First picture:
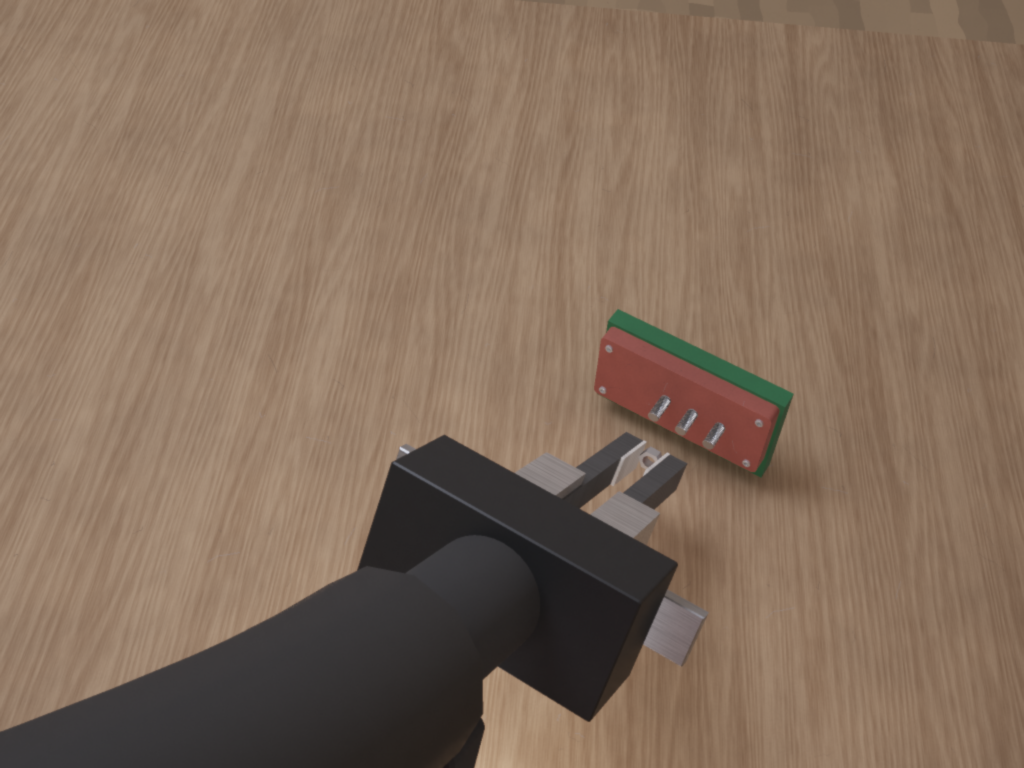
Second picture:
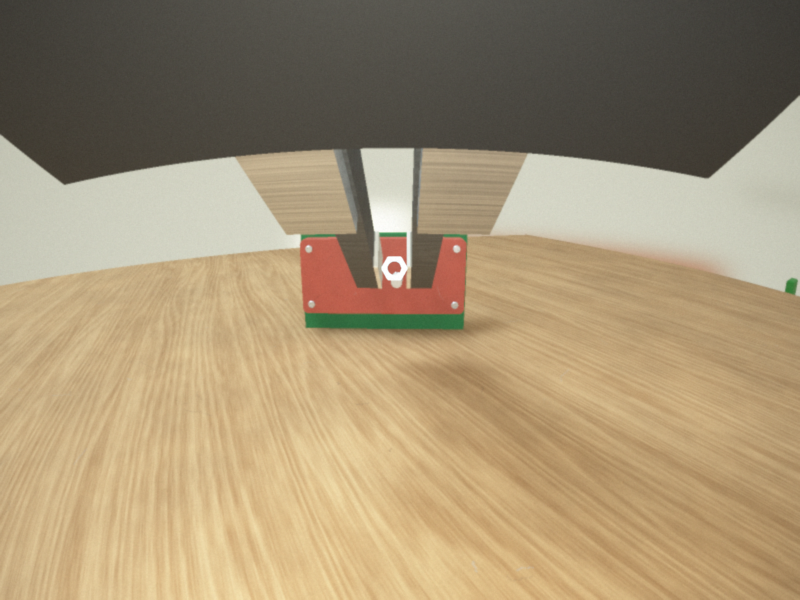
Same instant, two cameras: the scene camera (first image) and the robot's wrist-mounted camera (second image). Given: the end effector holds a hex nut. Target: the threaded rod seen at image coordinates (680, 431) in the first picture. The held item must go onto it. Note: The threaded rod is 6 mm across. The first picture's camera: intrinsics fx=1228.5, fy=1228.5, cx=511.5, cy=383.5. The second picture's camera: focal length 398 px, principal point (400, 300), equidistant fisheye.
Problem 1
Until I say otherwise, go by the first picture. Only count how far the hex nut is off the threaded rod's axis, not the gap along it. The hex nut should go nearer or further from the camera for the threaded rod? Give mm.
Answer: Further, 13.3 mm.

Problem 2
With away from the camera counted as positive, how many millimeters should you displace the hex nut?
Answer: 13.3 mm

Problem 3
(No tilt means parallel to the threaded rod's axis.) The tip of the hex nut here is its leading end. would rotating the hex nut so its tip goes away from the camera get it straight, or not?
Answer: no
